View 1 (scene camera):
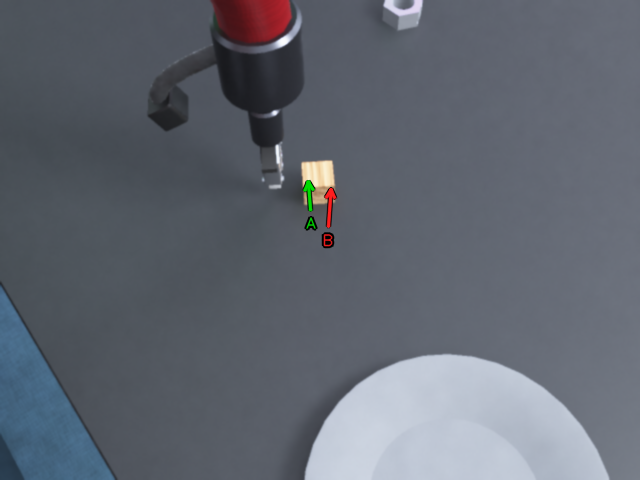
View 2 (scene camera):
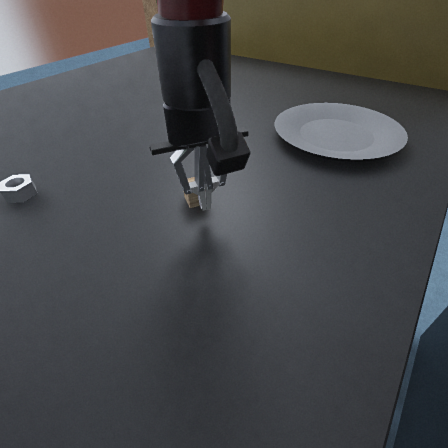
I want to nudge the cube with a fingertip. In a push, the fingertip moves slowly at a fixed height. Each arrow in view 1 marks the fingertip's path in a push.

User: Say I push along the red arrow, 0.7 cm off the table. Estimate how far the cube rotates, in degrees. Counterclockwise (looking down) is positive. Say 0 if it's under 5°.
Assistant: 32
